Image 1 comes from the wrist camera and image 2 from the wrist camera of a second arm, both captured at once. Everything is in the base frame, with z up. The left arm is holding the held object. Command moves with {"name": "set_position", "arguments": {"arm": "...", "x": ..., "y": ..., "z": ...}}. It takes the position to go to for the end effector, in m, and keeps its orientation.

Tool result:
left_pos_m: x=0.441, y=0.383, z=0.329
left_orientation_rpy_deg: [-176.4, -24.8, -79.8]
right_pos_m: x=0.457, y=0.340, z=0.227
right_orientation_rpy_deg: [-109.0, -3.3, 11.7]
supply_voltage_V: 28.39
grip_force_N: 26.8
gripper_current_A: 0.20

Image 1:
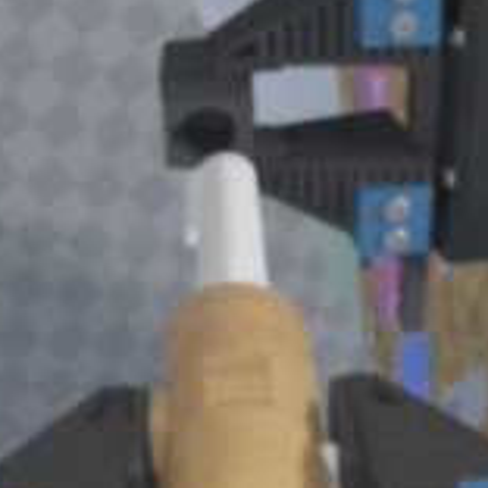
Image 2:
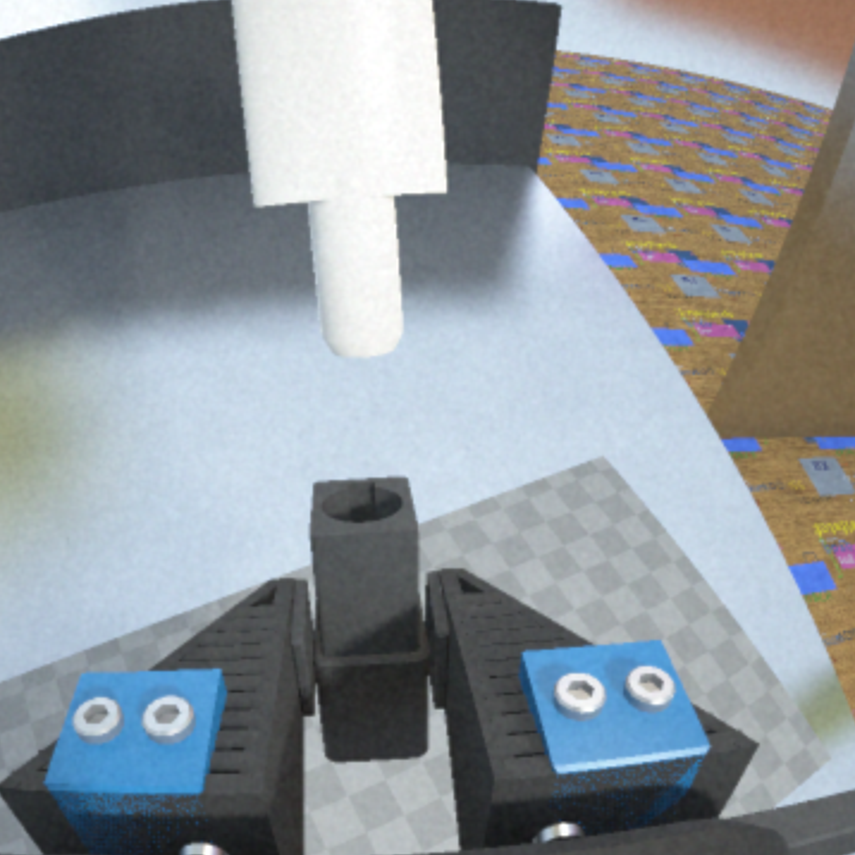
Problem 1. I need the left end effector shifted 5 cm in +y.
{"name": "set_position", "arguments": {"arm": "left", "x": 0.441, "y": 0.433, "z": 0.329}}
